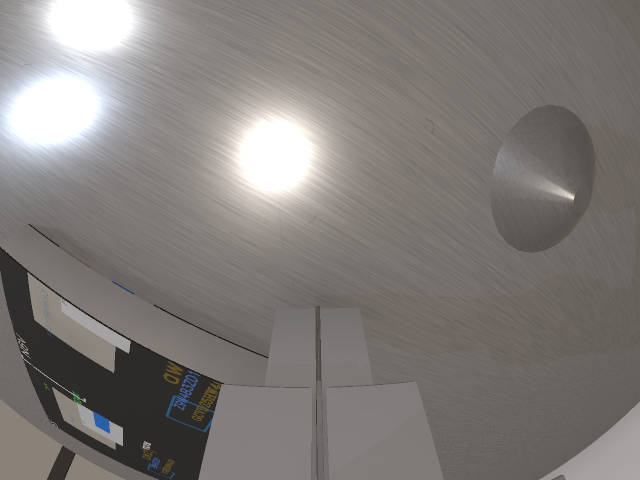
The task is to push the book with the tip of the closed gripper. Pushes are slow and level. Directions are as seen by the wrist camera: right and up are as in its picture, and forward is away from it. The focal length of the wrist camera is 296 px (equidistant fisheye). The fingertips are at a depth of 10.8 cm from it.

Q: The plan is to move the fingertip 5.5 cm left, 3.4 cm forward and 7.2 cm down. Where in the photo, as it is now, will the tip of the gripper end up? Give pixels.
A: (222, 421)

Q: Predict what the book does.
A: It slides, and turns clockwise by about 15° (seen from above).
